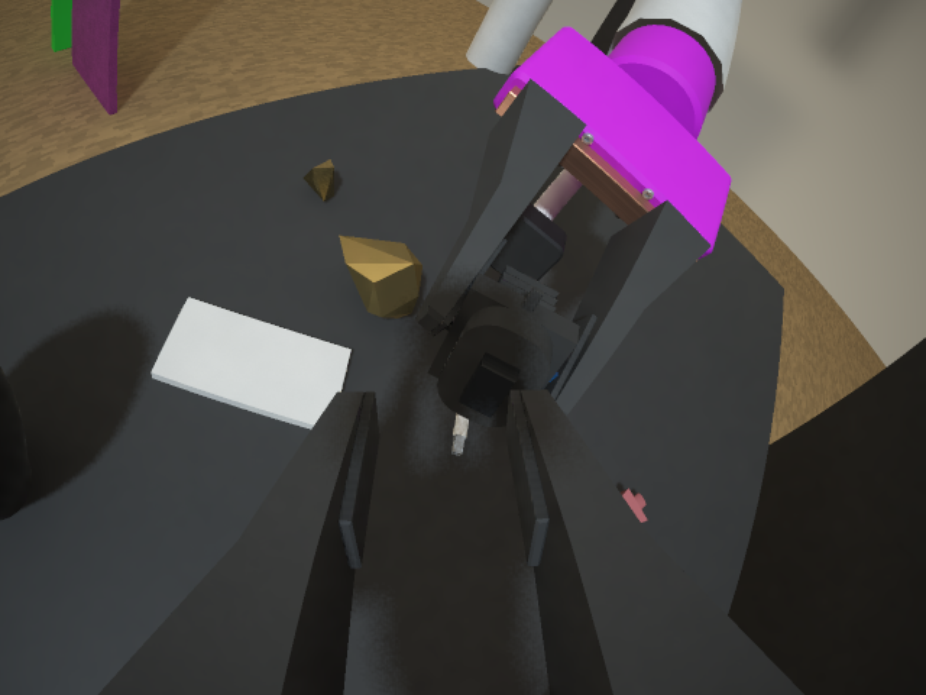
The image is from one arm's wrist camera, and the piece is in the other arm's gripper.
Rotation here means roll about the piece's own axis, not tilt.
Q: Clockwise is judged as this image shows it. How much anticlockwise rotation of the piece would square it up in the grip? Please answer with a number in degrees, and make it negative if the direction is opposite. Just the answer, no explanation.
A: -13
